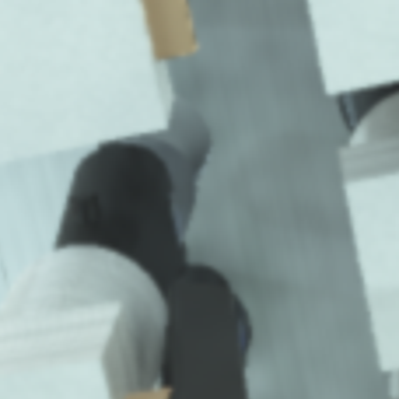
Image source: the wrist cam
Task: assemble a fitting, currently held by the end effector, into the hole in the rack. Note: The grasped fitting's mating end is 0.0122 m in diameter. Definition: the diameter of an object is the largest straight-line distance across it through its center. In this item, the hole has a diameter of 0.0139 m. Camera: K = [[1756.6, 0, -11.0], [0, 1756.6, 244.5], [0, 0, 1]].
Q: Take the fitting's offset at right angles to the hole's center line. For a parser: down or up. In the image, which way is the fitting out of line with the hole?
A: down

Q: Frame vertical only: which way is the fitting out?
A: Toward the bottom

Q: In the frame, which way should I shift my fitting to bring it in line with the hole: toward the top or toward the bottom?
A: top

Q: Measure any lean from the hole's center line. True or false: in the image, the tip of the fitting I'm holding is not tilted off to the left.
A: True

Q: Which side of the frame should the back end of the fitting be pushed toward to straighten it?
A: Right

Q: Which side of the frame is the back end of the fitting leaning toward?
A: Left
